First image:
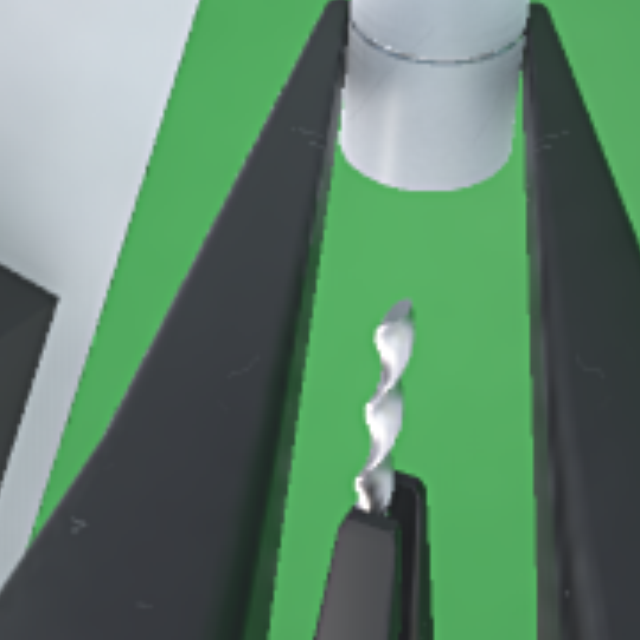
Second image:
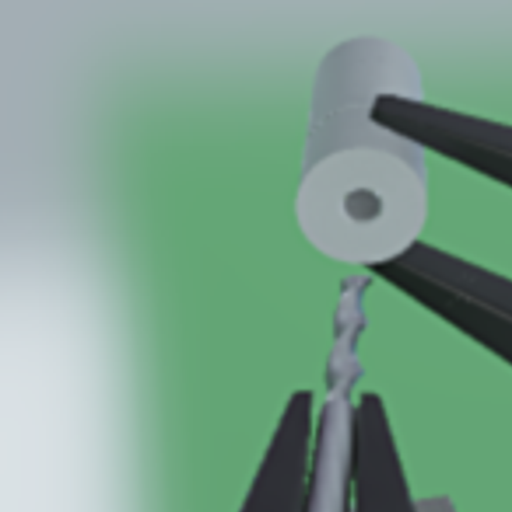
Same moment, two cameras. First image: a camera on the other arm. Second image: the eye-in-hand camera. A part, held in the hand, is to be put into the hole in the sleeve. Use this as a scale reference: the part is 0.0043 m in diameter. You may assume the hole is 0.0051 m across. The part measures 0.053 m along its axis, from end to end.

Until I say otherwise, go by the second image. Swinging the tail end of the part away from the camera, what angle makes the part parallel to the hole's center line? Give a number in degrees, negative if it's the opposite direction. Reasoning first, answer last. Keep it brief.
If it were straight, the part would be seen about 31° from end-on
It's seen about 28° from end-on
Its tail end leans 31 - 28 = 3° toward the camera, so its leading end points away from the camera
So: 3
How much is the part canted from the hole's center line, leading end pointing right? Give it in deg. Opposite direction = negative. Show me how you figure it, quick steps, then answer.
Leading end at (356, 281)
30 mm back along its center line: (338, 419)
If it were straight, that would be at (349, 432)
The difference has a component of 11.1 px left
At about 9.81 px/mm, that's 11.1 / 9.81 = 1.1 mm
Its tail end leans asin(1.1 / 30) = 2° that way, so its leading end points right
So: 2
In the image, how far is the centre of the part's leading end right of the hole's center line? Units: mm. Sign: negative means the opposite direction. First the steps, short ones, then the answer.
Leading end at (356, 281), hole at (361, 206)
Gap along the axis ≈ 22.3 mm
Pushed straight in, it lands at (360, 198)
Its miss has a component of 1.6 px left
Scale that way ≈ 7.32 px/mm
Offset = 1.6 / 7.32 = 0.2 mm
So: -0.2
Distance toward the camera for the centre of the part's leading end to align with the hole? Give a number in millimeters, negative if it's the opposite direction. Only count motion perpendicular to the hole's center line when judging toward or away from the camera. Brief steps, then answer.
The second image: leading end at (356, 281), hole at (361, 206)
The first image: leading end at (398, 311), hole at (426, 138)
Let g be the gap along the axis, d the offset away from the second image's camera, and s the offset to the right in the second image
s ≈ -0.2 mm
In the second image it looks 9.2 mm out along the axis: 0.47 g + 0.88 d = 9.2
In the first image it looks 18.1 mm out along the axis: 0.83 g + 0.19 d + 0.53 s = 18.1
Solving: g = 22.3 mm, d = -1.4 mm
So: -1.4
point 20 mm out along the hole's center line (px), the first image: (410, 298)
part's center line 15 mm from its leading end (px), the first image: (383, 416)
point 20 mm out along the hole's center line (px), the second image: (358, 281)
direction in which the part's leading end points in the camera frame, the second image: [-0.05, -0.30, 0.95]
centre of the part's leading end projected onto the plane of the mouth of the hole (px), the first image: (415, 134)
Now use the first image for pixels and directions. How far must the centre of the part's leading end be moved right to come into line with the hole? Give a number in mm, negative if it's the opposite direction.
1.2
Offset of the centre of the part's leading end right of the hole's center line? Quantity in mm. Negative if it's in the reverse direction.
-1.2
